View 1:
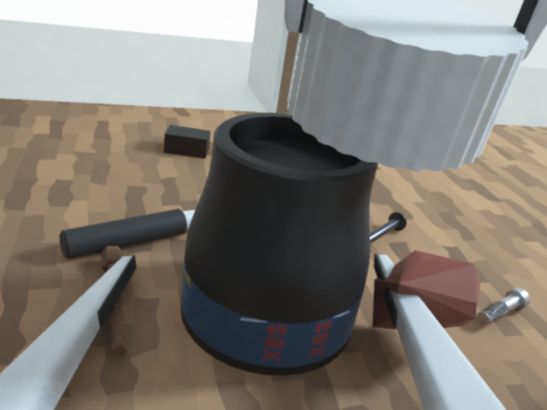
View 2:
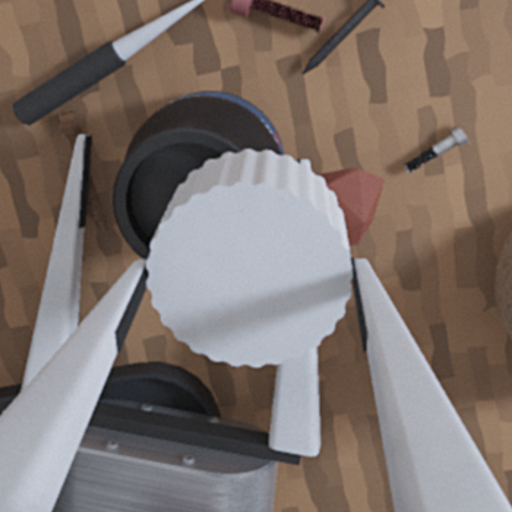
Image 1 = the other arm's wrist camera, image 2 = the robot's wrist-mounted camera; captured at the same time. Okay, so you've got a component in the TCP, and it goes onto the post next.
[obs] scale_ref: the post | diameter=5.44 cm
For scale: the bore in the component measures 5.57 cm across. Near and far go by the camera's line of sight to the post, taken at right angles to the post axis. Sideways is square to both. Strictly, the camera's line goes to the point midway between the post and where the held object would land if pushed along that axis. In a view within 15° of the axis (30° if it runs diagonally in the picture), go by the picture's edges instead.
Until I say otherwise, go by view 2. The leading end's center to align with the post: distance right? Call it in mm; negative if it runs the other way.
-25
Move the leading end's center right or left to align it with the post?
Left
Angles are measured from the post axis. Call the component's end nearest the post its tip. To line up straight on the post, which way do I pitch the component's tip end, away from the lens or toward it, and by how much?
Away from the lens, 6°
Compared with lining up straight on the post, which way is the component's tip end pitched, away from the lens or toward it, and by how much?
Toward the lens, 6°
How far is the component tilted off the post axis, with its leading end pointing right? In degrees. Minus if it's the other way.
-2
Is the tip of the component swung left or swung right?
It's swung left.
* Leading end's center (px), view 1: (384, 118)
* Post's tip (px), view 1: (297, 140)
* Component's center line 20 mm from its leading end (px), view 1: (402, 55)
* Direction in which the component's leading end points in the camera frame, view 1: [-0.15, 0.81, 0.57]
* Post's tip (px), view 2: (188, 204)
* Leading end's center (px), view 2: (254, 235)
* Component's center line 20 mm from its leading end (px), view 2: (251, 262)
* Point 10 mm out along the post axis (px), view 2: (183, 212)
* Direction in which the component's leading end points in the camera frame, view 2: [0.03, -0.35, 0.94]
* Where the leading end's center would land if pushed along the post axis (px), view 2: (257, 224)
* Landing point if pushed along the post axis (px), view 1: (374, 157)
